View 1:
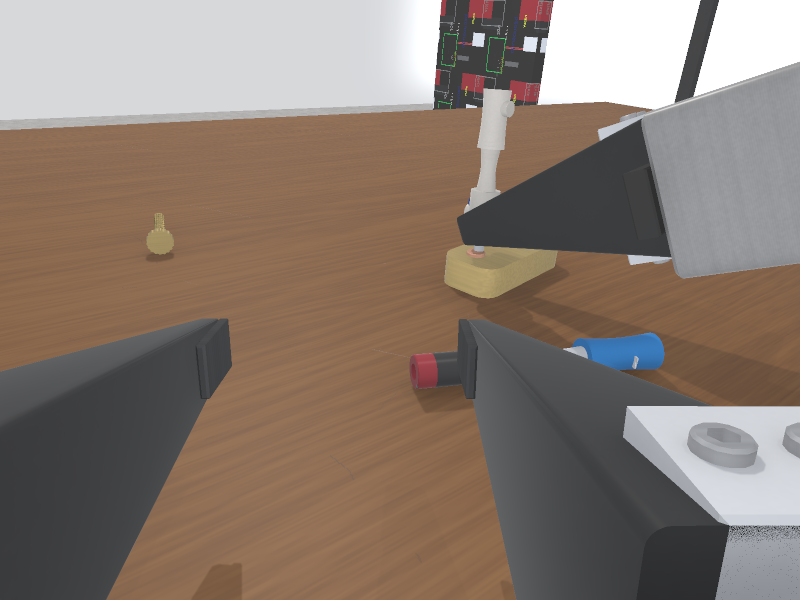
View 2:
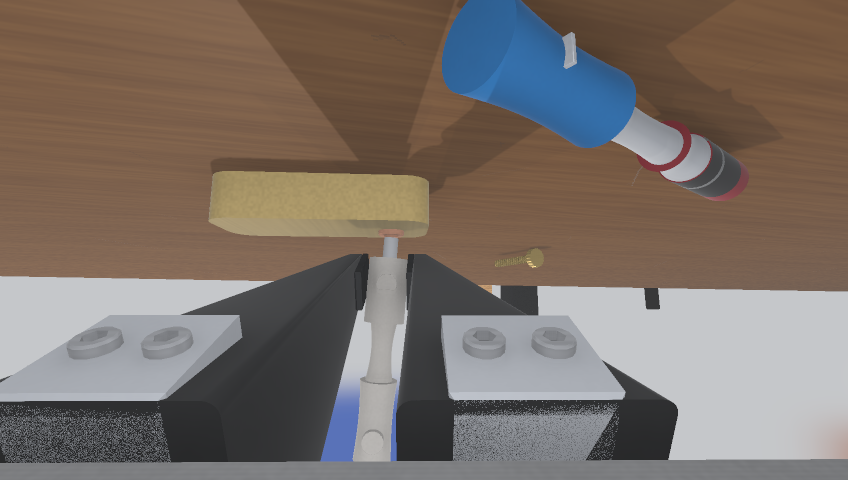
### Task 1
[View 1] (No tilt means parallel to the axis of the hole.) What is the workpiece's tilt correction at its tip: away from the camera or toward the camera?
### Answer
The tip needs 5° away from the camera.
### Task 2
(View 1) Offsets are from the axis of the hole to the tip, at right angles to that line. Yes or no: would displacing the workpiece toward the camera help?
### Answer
No
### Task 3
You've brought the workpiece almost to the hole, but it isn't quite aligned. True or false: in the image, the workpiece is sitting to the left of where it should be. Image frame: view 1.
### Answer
False
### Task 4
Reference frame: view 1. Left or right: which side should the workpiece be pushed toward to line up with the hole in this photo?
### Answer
left
